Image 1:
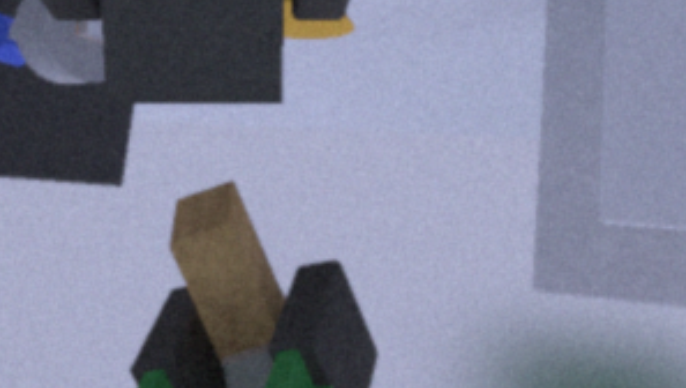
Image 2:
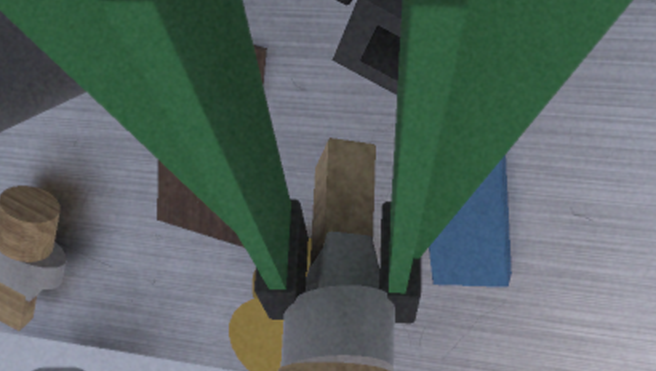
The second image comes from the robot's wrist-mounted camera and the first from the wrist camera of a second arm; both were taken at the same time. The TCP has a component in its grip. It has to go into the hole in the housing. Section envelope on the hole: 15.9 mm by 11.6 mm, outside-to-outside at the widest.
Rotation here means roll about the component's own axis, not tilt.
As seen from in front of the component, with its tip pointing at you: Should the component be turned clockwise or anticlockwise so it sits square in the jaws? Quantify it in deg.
Clockwise, 15°
